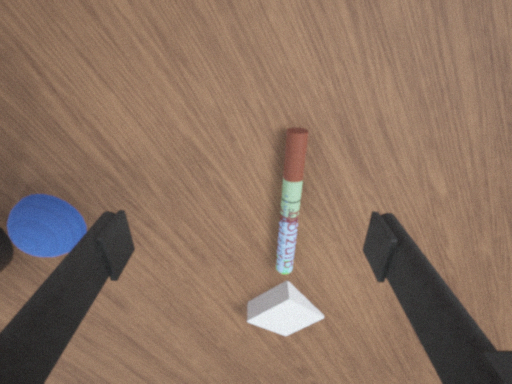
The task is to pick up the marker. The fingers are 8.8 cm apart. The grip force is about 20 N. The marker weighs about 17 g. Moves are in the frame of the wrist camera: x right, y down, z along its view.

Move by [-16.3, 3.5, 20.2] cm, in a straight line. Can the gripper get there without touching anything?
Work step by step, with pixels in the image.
Path of the gripper's tip: [248, 230] to [103, 237]
Height above the table: 13.0 cm to -2.8 cm
After 18.3 cm, a finger hits the dome at [63, 239].
Answer: No

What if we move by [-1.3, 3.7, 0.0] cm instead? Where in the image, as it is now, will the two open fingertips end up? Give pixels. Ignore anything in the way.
[96, 329] and [332, 330]

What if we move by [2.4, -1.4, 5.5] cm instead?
[215, 192] and [370, 193]
